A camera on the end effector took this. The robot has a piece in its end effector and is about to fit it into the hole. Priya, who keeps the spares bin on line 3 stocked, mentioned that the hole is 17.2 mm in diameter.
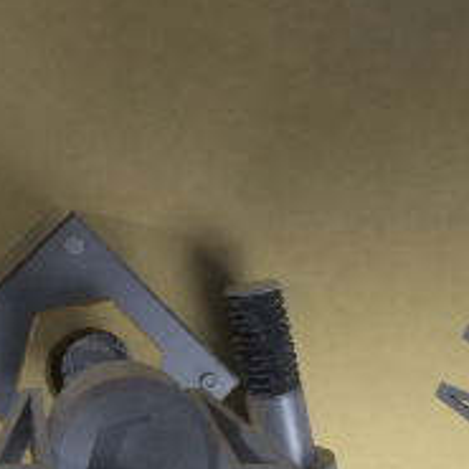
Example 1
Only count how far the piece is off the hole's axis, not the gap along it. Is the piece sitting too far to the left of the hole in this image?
No

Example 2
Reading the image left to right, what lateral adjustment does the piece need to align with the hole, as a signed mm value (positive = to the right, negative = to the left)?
-2 mm

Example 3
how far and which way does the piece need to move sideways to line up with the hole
2 mm left

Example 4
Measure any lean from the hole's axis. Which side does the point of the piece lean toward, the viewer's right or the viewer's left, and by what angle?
The viewer's right, 2.5°

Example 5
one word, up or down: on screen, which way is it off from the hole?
up

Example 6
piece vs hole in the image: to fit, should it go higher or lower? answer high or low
low

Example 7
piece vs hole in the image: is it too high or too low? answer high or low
high
